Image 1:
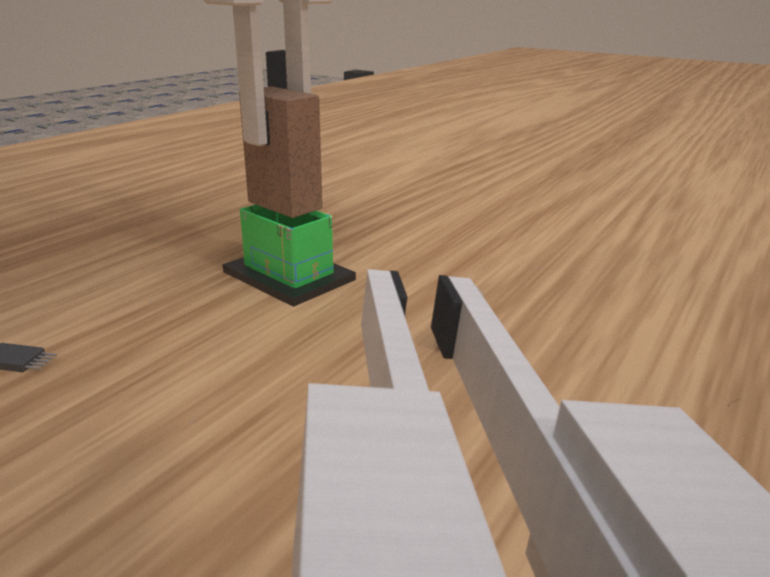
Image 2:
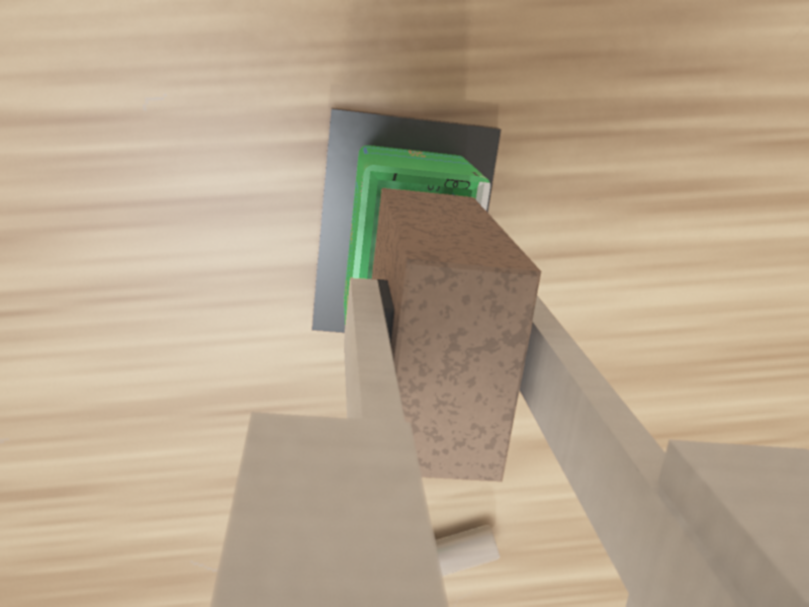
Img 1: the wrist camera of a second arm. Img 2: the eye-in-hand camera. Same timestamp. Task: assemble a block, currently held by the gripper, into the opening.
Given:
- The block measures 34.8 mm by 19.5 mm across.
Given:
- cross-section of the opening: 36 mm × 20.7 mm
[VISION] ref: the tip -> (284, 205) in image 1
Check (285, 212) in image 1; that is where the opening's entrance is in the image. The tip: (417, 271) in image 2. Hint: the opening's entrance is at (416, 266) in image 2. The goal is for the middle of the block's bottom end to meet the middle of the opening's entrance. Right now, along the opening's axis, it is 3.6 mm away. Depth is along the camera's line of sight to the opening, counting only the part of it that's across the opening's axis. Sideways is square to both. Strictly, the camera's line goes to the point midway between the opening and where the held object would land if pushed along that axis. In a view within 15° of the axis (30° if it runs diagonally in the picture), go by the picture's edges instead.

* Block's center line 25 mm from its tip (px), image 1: (282, 156)
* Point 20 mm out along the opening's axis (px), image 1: (283, 173)
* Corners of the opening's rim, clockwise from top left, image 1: (247, 208), (278, 200), (324, 215), (292, 226)
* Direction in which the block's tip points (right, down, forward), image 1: [-0.01, 0.90, 0.44]
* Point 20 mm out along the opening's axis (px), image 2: (426, 295)
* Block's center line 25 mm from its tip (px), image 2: (432, 310)
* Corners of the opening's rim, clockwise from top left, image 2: (378, 181), (474, 191), (450, 345), (361, 338)
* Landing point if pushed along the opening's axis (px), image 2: (415, 267)
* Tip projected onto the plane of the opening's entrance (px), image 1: (285, 212)

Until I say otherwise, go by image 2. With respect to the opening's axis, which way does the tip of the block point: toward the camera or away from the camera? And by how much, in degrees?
0°

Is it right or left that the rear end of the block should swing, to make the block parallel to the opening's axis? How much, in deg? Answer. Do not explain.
0°
